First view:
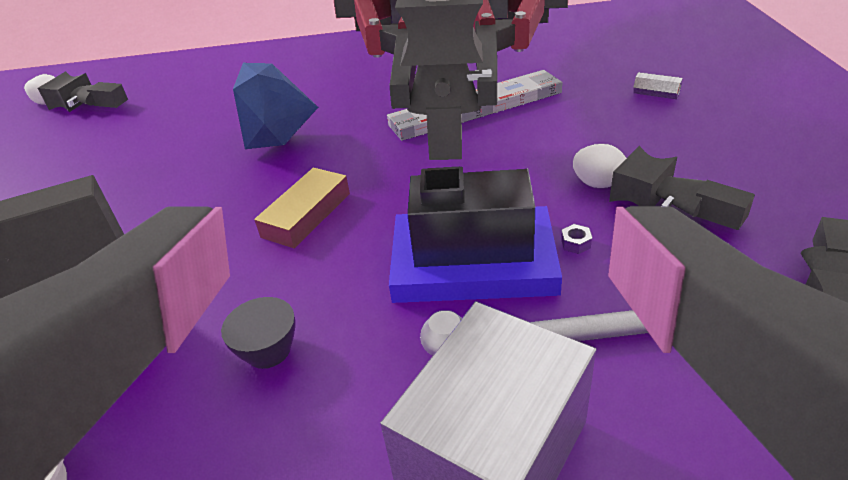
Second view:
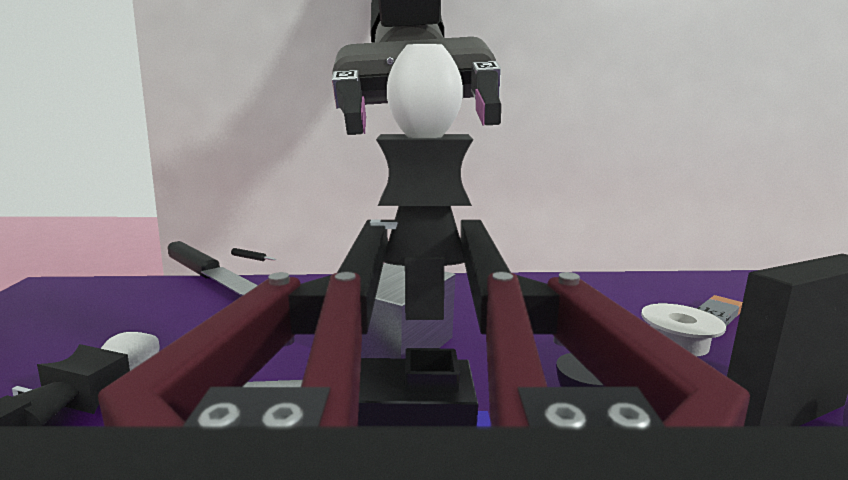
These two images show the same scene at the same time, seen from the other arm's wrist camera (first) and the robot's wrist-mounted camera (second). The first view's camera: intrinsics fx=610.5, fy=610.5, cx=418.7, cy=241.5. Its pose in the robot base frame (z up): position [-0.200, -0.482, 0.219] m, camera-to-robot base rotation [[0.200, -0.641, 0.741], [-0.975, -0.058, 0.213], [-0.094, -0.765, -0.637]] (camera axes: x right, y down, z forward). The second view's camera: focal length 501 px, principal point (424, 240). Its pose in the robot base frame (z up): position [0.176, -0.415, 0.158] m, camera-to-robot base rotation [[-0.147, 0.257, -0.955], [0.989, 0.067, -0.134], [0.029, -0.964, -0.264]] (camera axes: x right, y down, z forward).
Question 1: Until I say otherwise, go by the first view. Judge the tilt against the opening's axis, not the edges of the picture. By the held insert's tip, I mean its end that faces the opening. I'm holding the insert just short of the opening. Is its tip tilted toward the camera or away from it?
Toward the camera.
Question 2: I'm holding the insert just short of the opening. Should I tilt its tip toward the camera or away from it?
Away from the camera.
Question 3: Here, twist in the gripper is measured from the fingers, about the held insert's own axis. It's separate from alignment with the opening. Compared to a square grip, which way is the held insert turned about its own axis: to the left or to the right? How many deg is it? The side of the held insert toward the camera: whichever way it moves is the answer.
0.2° right
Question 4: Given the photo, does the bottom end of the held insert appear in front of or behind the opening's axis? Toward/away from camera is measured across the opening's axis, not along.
in front
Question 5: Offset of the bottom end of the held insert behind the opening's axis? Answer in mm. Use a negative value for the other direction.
-5
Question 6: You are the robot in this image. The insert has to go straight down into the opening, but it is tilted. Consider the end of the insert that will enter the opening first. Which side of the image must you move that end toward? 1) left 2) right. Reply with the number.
2
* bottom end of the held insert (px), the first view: (445, 151)
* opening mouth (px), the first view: (441, 179)
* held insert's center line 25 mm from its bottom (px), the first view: (443, 95)
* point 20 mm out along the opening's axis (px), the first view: (438, 138)
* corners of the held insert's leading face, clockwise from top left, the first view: (431, 144), (461, 143), (461, 159), (430, 160)
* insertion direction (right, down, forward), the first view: [0.09, 0.77, 0.64]
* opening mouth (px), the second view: (431, 360)
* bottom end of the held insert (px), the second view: (424, 312)
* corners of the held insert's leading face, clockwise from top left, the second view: (407, 305), (441, 304), (442, 320), (406, 320)
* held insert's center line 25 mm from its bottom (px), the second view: (424, 245)
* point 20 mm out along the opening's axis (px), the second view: (433, 308)
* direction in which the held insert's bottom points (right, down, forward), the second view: [0.00, 0.96, 0.29]
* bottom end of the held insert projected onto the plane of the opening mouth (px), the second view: (423, 354)
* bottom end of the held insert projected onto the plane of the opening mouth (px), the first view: (448, 184)
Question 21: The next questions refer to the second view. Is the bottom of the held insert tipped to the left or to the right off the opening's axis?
right
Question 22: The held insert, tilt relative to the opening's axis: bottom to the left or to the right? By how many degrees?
1.6° right
